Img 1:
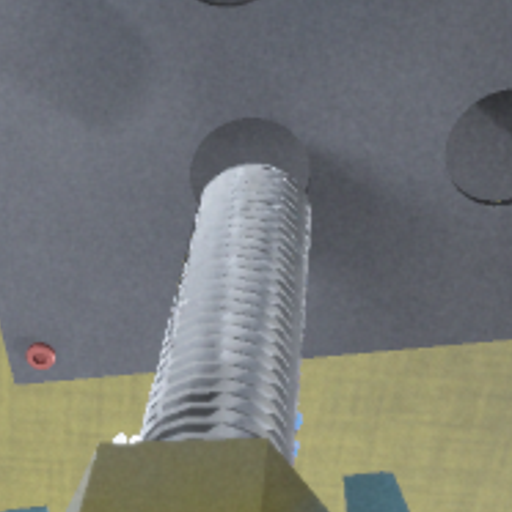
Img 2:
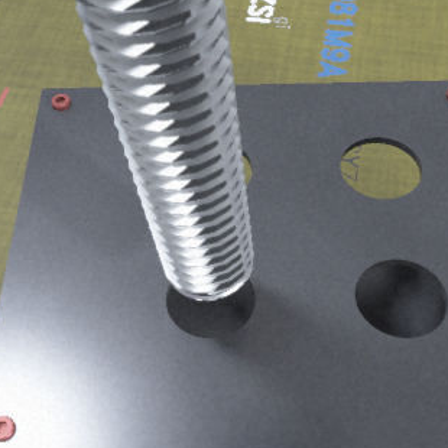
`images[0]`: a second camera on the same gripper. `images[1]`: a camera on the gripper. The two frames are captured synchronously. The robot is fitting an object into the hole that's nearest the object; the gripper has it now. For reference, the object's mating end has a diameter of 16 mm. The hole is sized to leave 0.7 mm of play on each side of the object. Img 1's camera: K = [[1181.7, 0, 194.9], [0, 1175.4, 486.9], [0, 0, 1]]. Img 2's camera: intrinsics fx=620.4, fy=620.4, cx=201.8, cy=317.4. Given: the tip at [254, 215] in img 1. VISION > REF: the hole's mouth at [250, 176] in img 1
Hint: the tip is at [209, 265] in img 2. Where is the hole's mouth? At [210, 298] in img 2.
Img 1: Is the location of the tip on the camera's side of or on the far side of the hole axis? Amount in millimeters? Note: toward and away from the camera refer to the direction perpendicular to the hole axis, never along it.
far side, 0.3 mm
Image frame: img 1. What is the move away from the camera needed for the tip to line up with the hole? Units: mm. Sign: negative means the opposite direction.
-0.3
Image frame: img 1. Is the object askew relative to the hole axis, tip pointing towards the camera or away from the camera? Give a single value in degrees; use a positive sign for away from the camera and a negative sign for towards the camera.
1
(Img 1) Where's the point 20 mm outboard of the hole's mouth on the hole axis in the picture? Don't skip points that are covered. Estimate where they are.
[253, 240]
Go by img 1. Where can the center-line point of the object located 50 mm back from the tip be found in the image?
[220, 424]
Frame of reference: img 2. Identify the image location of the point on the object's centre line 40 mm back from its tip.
[168, 78]
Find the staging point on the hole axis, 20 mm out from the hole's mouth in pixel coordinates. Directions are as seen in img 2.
[206, 237]
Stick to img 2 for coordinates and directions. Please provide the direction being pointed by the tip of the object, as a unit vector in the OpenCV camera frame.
[0.14, 0.49, 0.86]
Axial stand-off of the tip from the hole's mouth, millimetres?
12.1 mm
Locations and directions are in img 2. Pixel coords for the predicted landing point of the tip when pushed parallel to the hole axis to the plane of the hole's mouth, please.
[211, 299]
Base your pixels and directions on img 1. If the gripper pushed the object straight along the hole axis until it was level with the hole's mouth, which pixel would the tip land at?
[252, 177]
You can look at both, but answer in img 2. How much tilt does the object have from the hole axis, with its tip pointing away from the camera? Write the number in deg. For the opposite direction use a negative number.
-2
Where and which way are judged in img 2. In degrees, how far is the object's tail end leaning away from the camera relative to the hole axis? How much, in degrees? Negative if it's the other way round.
2
